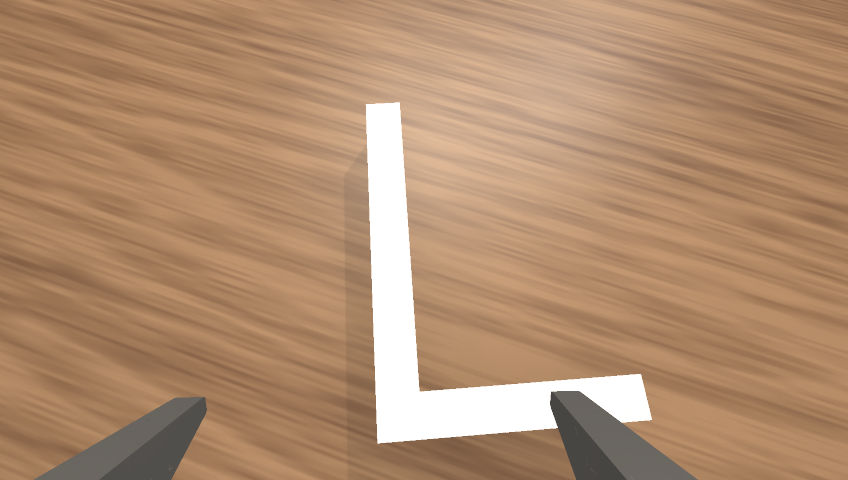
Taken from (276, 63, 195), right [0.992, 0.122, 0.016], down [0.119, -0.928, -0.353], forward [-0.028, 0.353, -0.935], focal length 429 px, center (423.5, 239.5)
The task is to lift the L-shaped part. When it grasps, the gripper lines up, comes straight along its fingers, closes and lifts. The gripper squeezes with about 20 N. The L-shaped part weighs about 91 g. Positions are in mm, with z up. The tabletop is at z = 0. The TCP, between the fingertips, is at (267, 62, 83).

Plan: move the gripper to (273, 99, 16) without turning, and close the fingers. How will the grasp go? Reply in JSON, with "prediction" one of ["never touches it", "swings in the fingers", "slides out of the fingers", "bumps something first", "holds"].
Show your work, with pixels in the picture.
Open fingertips: (319, 311) and (519, 309)
Their height above the table: 16 mm
Way in: clear.
The fingers overlap it by 15 mm from their tips.
Width at the pads: 16 mm
Once gripped, the pads press on it head-on.
Weight: about 91 g
Center of mass: (437, 308)
The pads can hold that.
Answer: {"prediction": "holds"}

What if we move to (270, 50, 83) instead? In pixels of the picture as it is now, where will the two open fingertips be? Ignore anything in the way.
(200, 460) and (559, 453)

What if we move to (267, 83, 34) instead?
(284, 343) and (512, 340)

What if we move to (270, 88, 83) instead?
(244, 299) and (560, 295)

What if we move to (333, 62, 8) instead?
(450, 424) and (657, 420)

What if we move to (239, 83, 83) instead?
(123, 305) and (444, 301)

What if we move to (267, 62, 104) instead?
(156, 404) and (581, 396)

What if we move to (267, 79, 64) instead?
(251, 344) and (533, 340)

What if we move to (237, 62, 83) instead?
(85, 387) and (429, 382)
